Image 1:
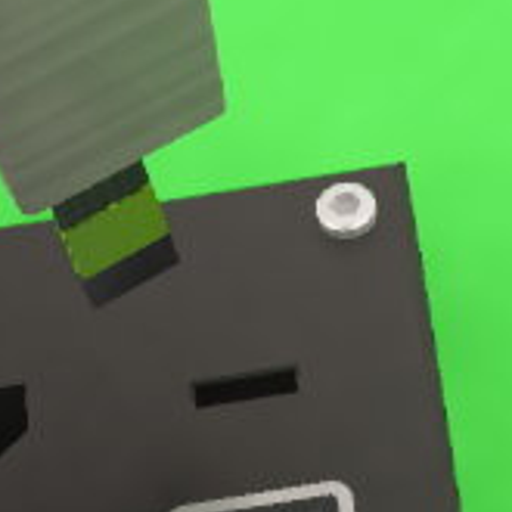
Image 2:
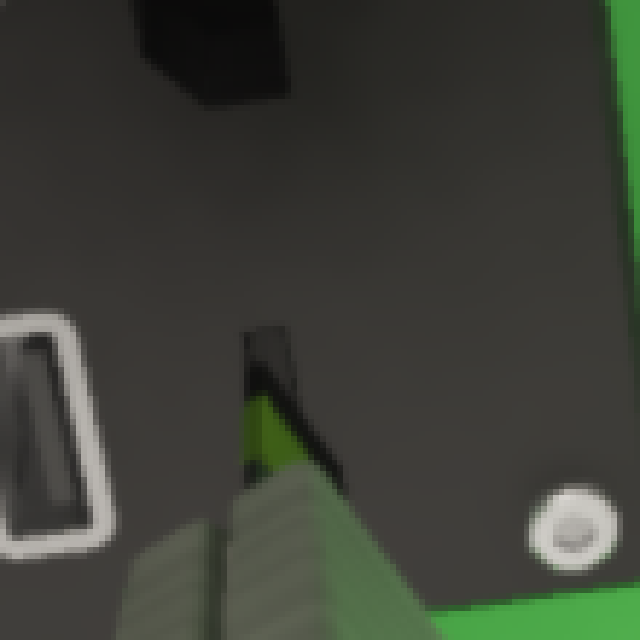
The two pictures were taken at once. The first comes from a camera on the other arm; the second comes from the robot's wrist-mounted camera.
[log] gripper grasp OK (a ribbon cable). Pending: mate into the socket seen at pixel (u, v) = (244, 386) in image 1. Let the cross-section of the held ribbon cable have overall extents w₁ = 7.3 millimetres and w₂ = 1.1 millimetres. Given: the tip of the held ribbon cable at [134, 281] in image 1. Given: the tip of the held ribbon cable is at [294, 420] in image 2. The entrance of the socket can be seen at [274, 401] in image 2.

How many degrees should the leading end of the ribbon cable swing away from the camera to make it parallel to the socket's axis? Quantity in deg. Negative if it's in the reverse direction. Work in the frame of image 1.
0
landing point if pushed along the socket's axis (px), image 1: [170, 380]
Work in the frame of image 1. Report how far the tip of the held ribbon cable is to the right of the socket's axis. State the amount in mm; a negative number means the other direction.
-5.5
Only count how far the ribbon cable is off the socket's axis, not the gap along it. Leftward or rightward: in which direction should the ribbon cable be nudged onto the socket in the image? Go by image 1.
Rightward
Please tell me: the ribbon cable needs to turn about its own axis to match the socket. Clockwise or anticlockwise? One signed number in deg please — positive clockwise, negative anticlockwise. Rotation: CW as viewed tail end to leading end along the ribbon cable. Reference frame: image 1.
25
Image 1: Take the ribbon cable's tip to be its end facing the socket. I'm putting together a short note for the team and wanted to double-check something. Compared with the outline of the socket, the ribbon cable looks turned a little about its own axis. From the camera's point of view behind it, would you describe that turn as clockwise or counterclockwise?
Counterclockwise
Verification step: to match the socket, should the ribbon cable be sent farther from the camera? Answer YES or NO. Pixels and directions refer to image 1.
NO
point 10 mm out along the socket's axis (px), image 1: [223, 318]
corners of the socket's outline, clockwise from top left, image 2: [243, 337], [281, 331], [304, 465], [267, 470]
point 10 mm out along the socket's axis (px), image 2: [276, 489]
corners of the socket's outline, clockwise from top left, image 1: [192, 384], [294, 367], [297, 389], [194, 406]
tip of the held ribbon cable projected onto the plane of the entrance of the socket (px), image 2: [289, 300]
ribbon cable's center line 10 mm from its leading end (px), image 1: [104, 204]
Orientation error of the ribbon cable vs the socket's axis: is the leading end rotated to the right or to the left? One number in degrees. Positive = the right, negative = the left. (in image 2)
1
